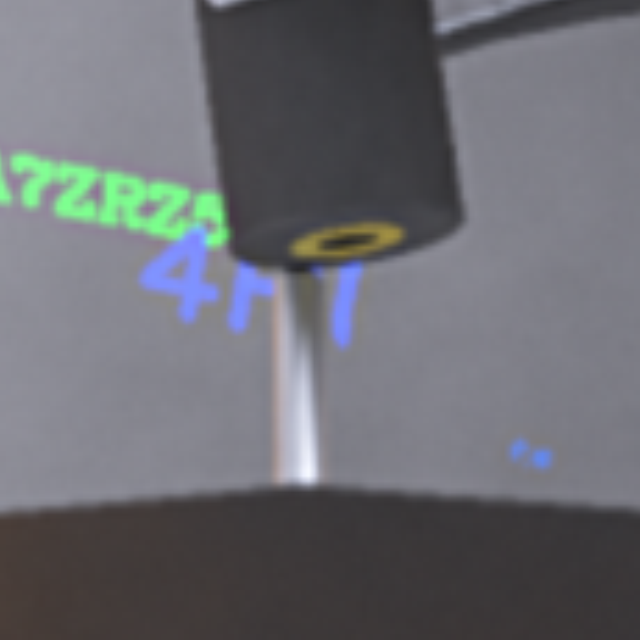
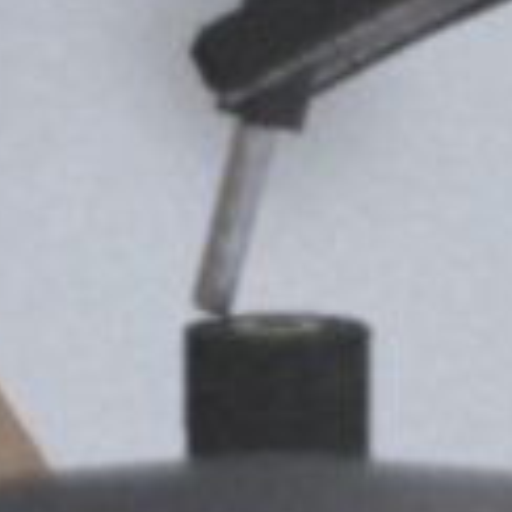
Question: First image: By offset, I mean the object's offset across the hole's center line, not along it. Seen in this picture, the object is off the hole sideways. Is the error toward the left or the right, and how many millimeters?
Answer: Toward the left, 4 mm
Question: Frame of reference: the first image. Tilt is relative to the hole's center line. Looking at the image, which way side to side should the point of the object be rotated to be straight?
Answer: Left
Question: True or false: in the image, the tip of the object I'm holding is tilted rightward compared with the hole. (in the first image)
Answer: True
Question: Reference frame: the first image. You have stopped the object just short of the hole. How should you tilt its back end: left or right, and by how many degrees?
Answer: Right, 7°
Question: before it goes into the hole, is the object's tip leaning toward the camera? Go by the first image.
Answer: no
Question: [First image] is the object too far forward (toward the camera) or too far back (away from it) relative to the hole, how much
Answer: too far back, 7 mm
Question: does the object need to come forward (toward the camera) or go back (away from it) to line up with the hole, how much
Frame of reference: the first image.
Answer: forward, 7 mm
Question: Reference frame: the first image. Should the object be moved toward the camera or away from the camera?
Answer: toward the camera
